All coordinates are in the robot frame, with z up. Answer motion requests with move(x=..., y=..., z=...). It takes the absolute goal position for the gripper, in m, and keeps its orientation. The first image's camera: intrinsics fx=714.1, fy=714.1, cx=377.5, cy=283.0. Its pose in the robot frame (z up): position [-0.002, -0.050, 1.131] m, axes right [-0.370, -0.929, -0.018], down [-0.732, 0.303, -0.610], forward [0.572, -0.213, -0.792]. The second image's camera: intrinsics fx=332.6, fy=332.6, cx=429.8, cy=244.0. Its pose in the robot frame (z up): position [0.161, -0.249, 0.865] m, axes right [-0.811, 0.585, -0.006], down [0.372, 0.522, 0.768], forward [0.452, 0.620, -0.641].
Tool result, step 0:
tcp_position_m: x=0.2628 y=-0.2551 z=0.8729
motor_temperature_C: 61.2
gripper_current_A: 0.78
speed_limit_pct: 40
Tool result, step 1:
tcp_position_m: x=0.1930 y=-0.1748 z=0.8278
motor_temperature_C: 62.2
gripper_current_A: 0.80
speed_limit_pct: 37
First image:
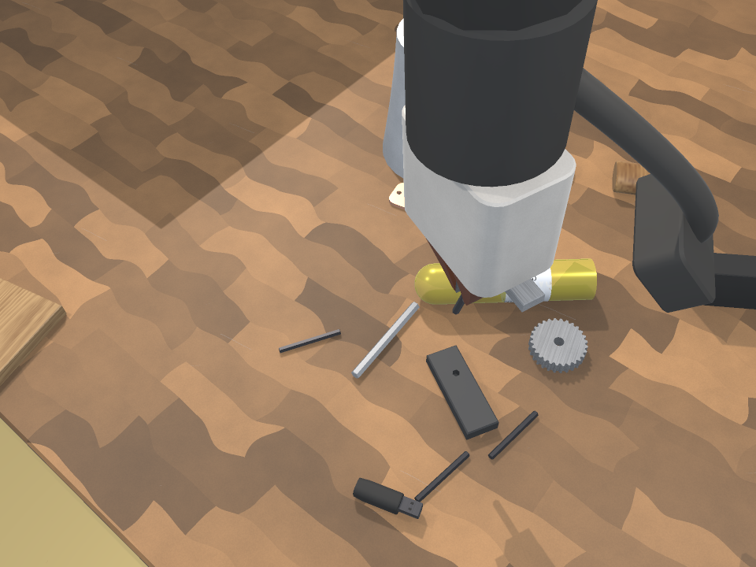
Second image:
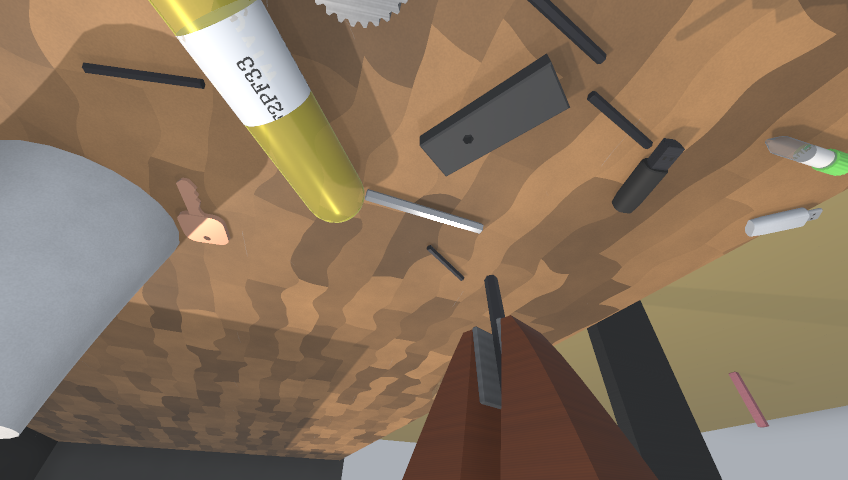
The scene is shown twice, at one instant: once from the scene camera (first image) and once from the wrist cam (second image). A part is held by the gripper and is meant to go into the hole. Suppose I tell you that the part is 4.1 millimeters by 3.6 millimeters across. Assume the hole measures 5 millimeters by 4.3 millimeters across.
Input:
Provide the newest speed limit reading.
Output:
37%
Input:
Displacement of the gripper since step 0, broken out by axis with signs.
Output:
x=-0.0698 y=0.0803 z=-0.0451
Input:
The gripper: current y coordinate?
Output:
-0.1748 m
